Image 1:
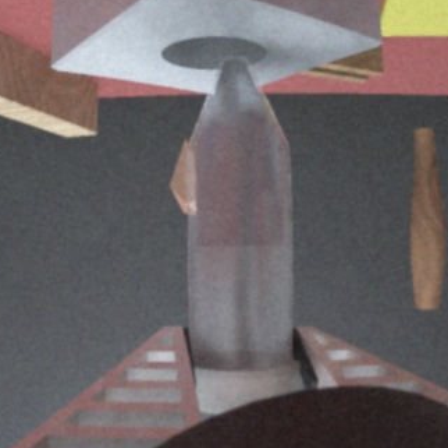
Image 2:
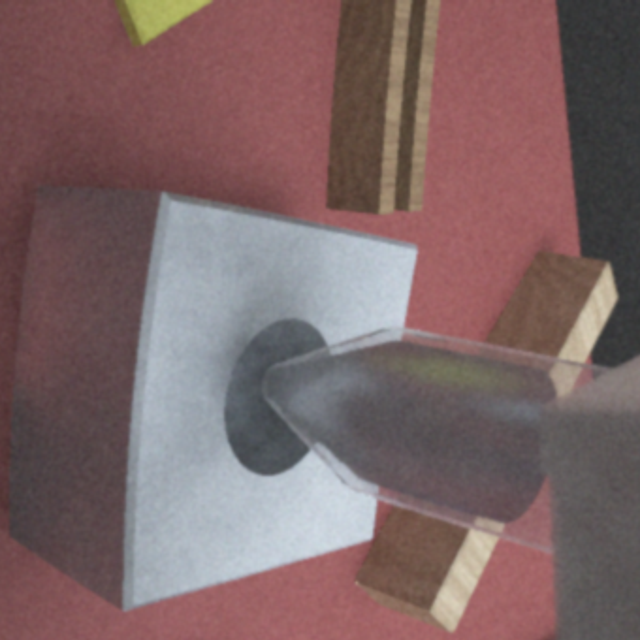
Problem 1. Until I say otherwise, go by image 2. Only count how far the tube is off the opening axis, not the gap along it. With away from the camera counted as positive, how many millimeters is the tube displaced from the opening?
-4.3 mm
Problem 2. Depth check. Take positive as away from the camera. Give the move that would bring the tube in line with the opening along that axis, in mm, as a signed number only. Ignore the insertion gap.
+4.3
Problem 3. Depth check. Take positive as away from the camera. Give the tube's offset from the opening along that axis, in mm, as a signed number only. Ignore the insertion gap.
-4.3
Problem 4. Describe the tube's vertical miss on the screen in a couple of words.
Too far up
